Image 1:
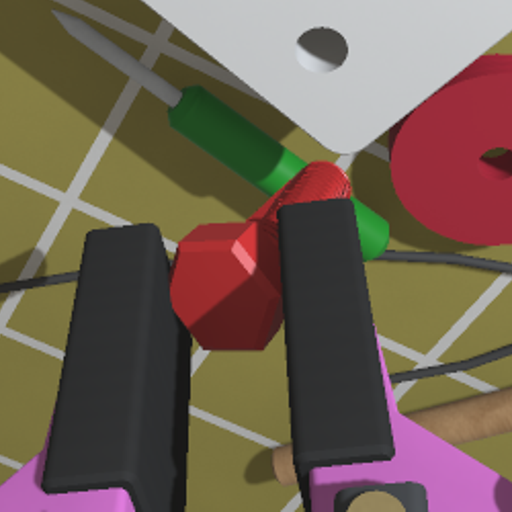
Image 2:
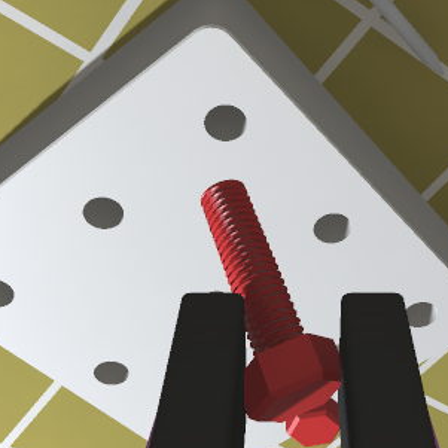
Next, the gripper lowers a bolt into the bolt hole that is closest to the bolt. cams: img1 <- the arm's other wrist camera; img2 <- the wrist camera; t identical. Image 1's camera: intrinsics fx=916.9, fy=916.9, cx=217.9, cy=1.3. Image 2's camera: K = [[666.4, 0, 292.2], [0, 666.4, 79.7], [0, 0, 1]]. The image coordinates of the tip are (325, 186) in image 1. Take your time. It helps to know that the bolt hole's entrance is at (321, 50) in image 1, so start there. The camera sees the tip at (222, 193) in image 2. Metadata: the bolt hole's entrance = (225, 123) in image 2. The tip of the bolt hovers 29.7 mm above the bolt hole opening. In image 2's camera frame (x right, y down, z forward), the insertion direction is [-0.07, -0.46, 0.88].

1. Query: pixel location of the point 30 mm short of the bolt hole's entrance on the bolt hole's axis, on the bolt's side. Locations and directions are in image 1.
(322, 161)
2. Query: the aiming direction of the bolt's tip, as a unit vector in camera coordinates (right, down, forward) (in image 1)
[0.44, -0.17, 0.88]
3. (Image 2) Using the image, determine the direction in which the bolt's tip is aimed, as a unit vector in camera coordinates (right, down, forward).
[-0.37, -0.69, 0.62]
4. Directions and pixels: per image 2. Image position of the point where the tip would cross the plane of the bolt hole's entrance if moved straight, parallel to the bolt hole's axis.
(225, 104)
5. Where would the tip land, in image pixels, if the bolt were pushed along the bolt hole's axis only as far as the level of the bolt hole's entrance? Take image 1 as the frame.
(323, 73)
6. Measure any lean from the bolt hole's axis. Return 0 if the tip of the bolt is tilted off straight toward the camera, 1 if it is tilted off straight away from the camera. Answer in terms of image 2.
0
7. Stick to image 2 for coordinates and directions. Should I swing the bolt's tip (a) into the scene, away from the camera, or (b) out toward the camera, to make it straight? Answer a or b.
a
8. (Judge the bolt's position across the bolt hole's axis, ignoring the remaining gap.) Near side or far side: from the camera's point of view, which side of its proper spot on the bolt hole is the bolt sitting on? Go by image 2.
Near side
